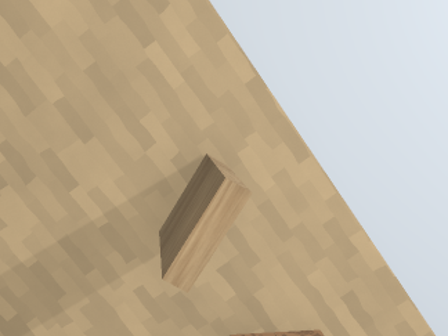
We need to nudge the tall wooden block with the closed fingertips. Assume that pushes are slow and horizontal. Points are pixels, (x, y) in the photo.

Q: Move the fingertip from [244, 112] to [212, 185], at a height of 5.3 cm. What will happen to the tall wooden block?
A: It slides along with almost no turn.
